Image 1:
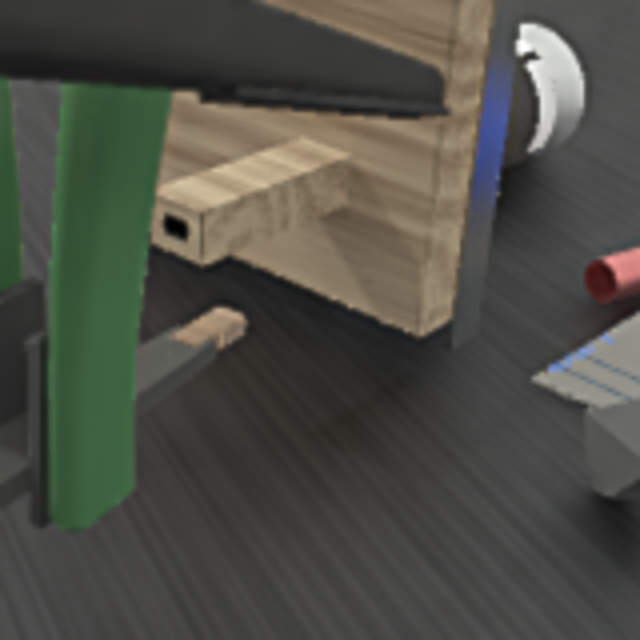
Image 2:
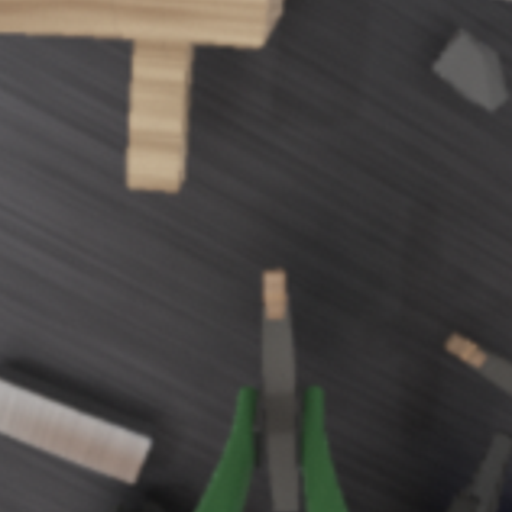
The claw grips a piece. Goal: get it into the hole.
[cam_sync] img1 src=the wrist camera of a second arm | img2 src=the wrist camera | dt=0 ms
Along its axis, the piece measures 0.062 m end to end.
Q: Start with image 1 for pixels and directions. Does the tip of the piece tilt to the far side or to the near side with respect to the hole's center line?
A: Far side

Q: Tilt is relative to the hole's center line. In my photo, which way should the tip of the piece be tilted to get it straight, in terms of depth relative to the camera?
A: Toward the camera

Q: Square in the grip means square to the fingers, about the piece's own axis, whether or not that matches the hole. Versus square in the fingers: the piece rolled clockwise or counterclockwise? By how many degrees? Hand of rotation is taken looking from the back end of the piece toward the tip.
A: Unclear from this view: somewhere between 27° clockwise and 19° counterclockwise. I'd look again from closer, or from another side.

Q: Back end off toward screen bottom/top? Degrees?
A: Toward screen bottom, 4°

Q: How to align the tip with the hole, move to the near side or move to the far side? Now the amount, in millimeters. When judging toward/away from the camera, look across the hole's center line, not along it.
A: Far side, 22.2 mm

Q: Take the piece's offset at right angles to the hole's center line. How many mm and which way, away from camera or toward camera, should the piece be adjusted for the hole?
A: 22.2 mm away from the camera.

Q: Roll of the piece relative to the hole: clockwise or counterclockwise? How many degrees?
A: Hard to tell from this view: somewhere between 25° clockwise and 22° counterclockwise. A closer look or another angle would help.
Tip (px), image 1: (230,320)
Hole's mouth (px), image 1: (175,227)
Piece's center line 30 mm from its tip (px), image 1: (71,422)
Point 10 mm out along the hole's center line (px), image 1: (126,246)
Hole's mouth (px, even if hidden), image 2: (156,184)
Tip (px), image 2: (274,272)
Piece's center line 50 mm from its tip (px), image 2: (284,466)
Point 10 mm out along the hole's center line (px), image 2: (154,228)
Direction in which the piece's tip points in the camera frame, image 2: [-0.02, -0.91, -0.41]
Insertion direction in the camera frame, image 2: [0.10, -0.91, -0.40]
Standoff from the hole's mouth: 16.9 mm
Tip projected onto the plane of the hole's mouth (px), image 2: (281,197)
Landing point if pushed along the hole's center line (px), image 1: (314,280)

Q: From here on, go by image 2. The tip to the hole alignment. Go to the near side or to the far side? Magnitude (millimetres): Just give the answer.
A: Far side, 3.4 mm

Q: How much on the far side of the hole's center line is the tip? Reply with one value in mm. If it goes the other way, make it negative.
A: -3.4

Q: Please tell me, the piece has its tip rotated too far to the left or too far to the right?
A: Too far to the left.
